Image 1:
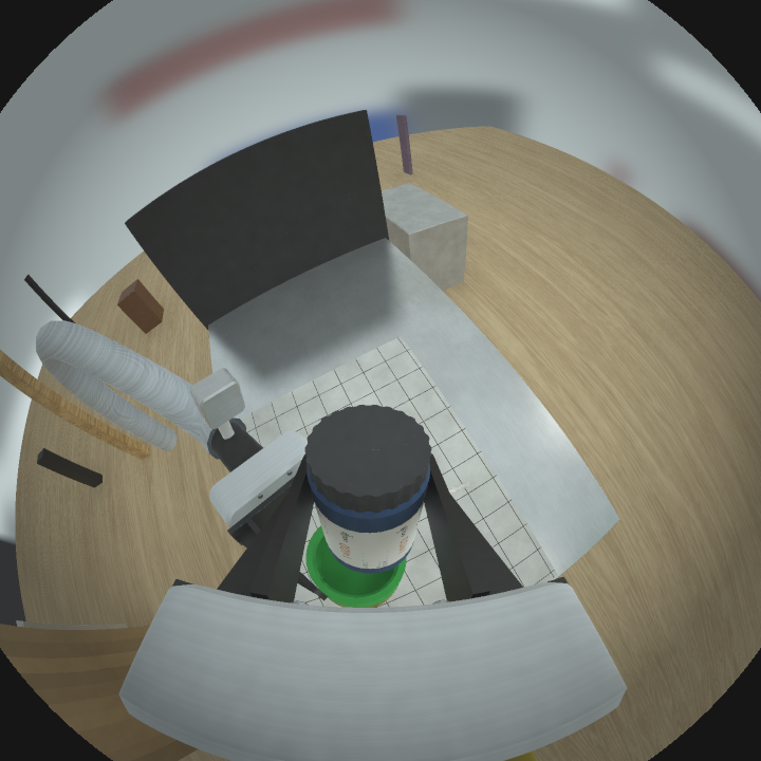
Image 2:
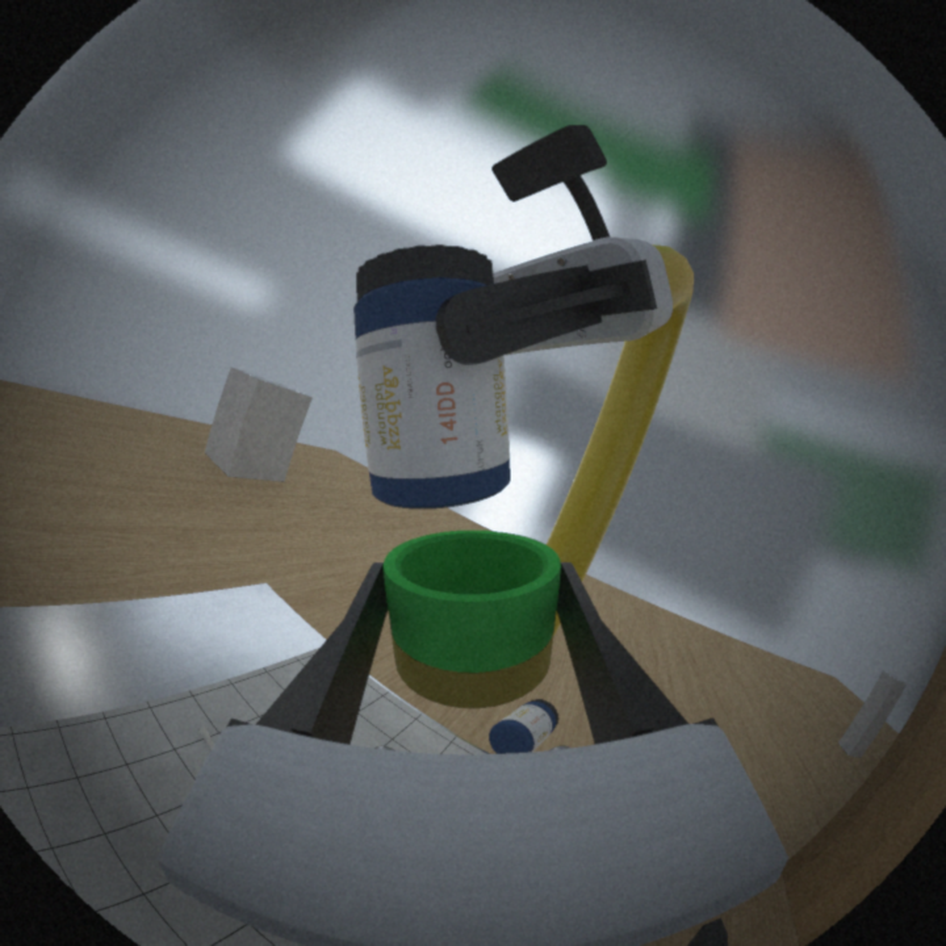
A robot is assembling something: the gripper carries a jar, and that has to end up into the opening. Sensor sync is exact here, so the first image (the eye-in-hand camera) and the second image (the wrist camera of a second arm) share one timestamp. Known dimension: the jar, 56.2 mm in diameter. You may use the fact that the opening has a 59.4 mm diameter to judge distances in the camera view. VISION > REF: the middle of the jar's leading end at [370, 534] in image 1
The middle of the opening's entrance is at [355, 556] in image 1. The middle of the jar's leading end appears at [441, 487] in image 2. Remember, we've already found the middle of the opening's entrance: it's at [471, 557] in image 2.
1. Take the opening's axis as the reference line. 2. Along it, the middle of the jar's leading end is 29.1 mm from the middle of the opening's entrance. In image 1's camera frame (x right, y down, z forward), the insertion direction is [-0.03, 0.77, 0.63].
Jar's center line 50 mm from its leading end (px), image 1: [369, 493]
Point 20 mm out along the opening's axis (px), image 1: [354, 548]
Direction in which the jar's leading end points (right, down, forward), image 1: [-0.02, 0.83, 0.56]
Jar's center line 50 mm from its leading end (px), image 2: [430, 362]
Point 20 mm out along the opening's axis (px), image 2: [471, 511]
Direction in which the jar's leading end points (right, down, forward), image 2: [0.07, 0.97, 0.23]
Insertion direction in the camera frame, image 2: [0.01, 0.99, 0.17]
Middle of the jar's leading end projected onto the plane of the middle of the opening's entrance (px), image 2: [443, 554]
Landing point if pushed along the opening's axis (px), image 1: [370, 547]
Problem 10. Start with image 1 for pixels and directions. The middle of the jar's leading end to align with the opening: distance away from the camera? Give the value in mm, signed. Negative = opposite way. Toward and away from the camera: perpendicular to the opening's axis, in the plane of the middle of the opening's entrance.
-6.0
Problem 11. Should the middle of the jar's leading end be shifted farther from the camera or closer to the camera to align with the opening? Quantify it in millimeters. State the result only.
Closer, 6.0 mm
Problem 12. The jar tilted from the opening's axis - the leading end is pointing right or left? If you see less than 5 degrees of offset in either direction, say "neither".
neither
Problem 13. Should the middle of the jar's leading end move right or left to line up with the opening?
Left
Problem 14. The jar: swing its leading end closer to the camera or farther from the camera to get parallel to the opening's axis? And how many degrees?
Farther, 5.4 degrees
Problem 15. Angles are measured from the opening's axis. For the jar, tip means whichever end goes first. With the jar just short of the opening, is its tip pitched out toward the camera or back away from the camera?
Out toward the camera
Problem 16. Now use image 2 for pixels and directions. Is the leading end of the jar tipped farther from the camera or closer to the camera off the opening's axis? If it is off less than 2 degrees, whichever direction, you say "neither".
Farther
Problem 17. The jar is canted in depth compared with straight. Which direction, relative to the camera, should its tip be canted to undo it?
Toward the camera
